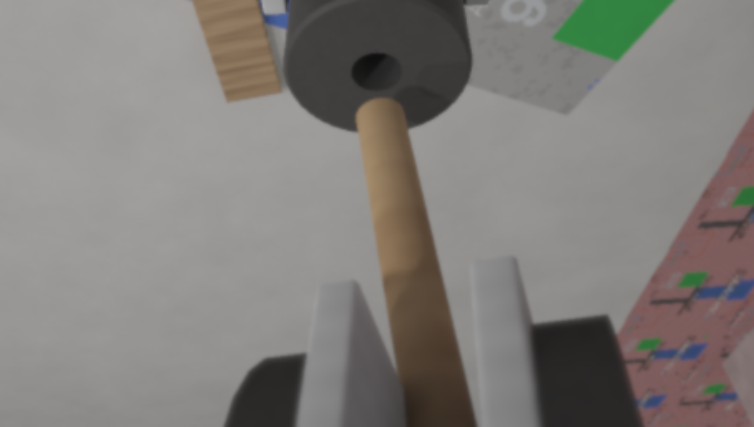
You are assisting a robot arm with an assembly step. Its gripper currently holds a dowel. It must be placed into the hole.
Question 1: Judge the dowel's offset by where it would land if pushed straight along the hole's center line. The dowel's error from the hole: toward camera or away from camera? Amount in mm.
Away from camera, 1.3 mm.
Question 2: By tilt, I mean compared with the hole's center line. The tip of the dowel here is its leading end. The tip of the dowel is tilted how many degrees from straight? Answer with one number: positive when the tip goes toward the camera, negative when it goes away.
-2.8°
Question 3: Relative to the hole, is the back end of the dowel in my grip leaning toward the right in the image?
Yes
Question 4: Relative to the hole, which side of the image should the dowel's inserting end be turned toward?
Right
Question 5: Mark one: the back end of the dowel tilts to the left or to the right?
right
